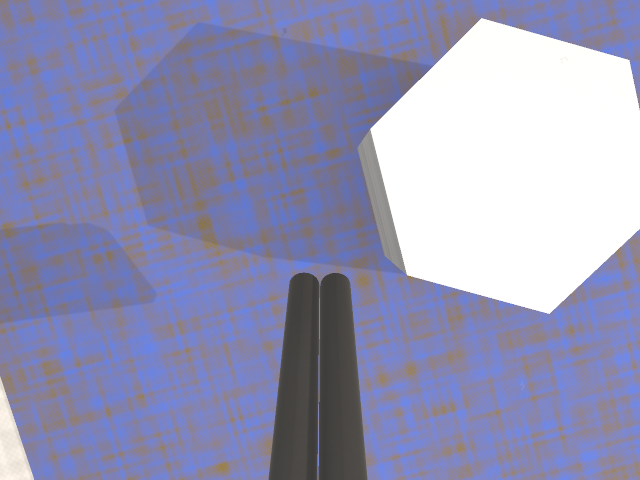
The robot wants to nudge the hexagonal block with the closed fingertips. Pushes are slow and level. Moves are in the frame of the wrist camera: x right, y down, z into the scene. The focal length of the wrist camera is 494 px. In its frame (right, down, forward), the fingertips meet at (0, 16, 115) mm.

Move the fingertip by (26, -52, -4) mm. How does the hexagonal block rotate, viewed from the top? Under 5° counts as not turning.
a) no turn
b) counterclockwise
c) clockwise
c

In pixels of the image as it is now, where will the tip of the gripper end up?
(437, 82)
